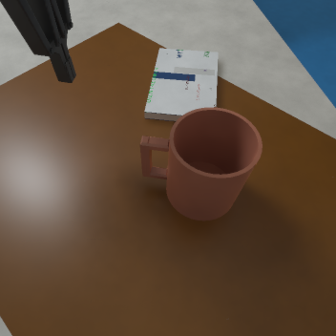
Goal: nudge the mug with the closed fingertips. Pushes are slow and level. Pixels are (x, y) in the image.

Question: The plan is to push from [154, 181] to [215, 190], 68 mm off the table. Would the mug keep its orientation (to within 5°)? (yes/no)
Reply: no
